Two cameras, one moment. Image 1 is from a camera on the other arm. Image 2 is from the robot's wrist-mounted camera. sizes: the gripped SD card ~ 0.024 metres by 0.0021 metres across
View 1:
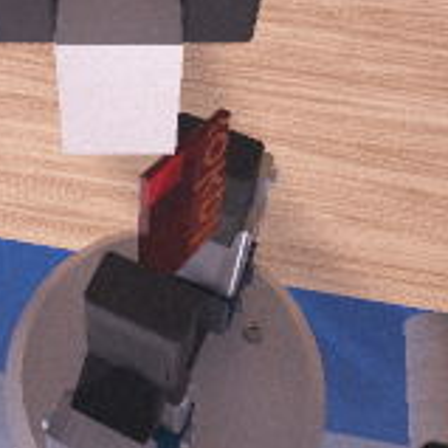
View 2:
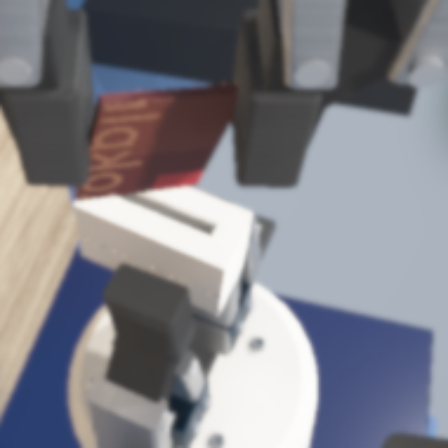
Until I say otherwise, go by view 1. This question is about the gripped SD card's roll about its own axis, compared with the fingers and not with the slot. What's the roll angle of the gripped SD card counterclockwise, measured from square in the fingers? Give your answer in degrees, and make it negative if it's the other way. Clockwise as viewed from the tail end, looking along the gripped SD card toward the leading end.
15.1
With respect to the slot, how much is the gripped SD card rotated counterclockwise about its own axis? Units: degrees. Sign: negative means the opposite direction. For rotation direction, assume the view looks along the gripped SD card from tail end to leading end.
41.3
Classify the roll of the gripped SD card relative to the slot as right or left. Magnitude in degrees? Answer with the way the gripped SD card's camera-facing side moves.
left, 41.3 degrees
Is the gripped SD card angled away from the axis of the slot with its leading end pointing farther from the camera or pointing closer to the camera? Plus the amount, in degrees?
farther, 13.5 degrees
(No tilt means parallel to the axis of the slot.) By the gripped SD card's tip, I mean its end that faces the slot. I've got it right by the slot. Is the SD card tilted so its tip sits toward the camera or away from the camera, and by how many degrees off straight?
Tip away from the camera, 13.5°
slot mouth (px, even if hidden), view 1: (119, 52)
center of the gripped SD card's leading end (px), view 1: (187, 141)
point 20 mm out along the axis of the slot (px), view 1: (119, 125)
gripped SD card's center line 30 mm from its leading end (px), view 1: (179, 255)
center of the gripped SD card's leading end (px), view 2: (136, 189)
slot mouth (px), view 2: (162, 208)
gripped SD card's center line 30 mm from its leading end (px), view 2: (172, 100)
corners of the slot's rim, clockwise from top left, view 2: (117, 184), (215, 224), (210, 234), (112, 193)
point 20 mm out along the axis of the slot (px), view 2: (163, 156)
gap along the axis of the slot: 24.5 mm
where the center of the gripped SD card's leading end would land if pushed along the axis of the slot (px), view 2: (139, 252)
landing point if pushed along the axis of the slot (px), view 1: (196, 53)
